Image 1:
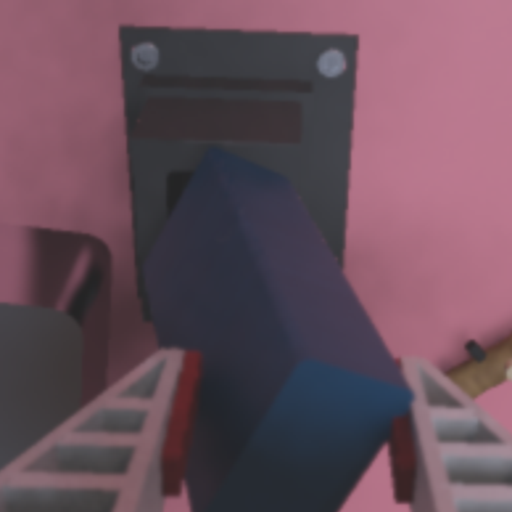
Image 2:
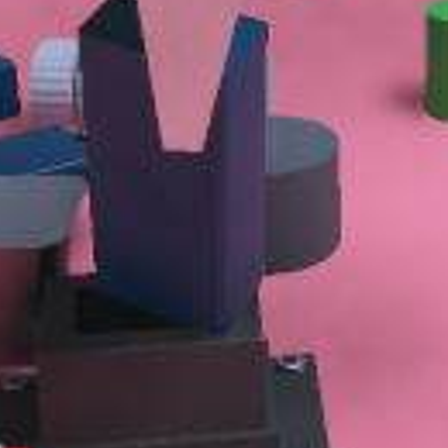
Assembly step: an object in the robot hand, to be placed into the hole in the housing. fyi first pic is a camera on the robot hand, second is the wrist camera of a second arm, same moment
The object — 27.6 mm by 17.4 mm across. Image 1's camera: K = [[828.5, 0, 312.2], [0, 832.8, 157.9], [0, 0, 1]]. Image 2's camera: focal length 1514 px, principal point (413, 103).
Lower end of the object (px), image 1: (216, 225)
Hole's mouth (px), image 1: (217, 239)
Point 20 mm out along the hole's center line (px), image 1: (204, 302)
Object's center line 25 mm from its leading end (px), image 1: (245, 302)
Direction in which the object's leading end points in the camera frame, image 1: [-0.28, -0.41, 0.87]
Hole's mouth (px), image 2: (151, 305)
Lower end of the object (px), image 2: (179, 284)
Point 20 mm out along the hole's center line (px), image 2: (144, 210)
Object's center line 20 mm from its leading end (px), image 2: (178, 205)
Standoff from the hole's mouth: 4.3 mm
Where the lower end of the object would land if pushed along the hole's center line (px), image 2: (181, 304)
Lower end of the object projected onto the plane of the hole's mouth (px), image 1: (218, 213)
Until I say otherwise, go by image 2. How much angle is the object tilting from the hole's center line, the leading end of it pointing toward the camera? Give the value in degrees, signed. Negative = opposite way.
-16.5
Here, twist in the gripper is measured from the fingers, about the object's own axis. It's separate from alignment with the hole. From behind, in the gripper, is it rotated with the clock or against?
with
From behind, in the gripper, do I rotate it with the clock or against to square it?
against
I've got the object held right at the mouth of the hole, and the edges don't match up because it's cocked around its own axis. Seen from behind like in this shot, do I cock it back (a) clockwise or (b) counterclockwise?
b
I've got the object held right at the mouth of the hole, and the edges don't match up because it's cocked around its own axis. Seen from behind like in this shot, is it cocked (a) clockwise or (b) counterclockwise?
a
